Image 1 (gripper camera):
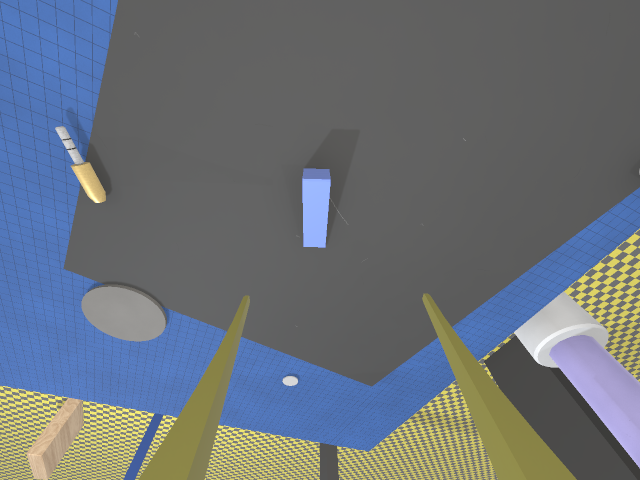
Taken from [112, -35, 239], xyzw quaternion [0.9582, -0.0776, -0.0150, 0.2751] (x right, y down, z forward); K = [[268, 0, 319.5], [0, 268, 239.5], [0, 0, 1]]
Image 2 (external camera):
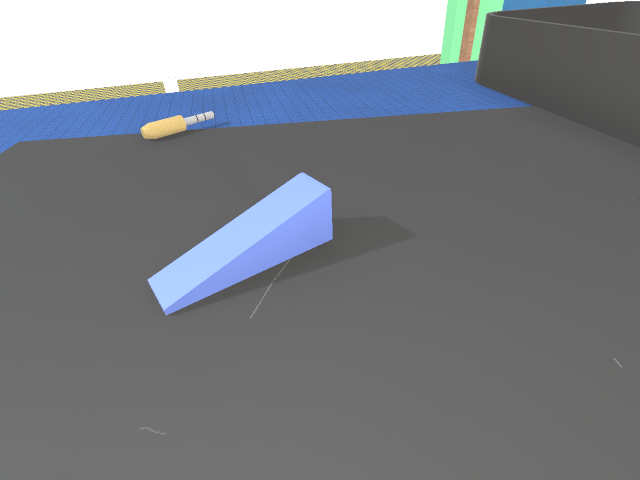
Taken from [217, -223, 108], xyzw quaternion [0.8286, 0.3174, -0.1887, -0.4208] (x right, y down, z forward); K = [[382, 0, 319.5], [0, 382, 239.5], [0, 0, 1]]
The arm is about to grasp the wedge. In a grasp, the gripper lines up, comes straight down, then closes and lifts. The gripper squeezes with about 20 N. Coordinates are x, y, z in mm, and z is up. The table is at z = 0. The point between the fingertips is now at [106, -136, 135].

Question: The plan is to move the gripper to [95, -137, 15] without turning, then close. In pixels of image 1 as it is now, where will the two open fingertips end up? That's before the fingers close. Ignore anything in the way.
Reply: [265, 206] and [366, 205]

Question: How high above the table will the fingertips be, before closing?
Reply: 15 mm

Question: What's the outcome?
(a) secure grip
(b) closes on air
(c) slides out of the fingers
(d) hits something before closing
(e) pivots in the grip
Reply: a
